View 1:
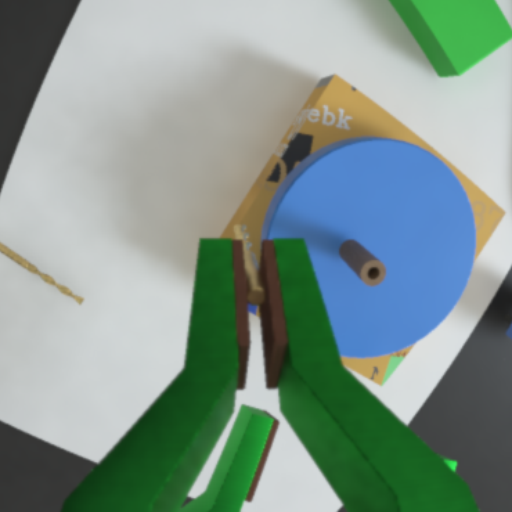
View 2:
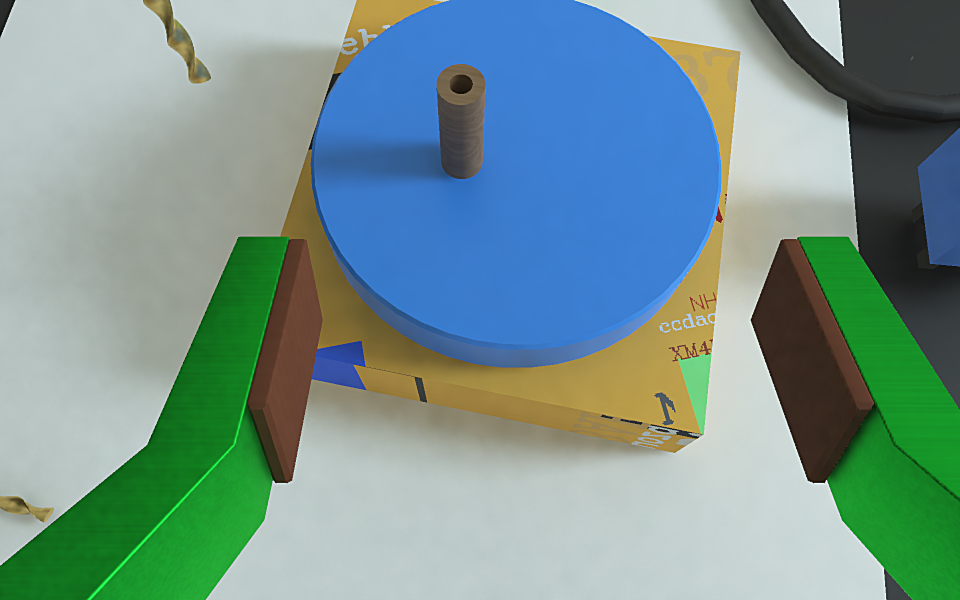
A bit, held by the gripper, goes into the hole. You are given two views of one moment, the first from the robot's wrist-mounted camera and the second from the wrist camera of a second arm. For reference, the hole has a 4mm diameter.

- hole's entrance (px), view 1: (373, 273)
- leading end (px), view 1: (240, 227)
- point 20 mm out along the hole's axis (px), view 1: (397, 297)
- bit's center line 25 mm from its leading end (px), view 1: (245, 252)
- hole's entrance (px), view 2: (460, 84)
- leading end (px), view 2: (200, 79)
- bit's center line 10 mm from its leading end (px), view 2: (178, 39)
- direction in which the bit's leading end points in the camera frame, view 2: [0.01, 0.34, 0.94]
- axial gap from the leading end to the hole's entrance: 2.0 mm
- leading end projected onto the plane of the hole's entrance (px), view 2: (204, 86)
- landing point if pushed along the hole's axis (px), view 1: (239, 226)

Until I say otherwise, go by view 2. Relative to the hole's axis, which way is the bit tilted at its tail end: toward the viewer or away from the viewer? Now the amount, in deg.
0°

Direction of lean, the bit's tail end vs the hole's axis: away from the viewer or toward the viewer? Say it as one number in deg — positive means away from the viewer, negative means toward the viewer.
0

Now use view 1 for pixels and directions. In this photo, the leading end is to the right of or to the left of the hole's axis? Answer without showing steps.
left

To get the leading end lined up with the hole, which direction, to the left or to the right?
right
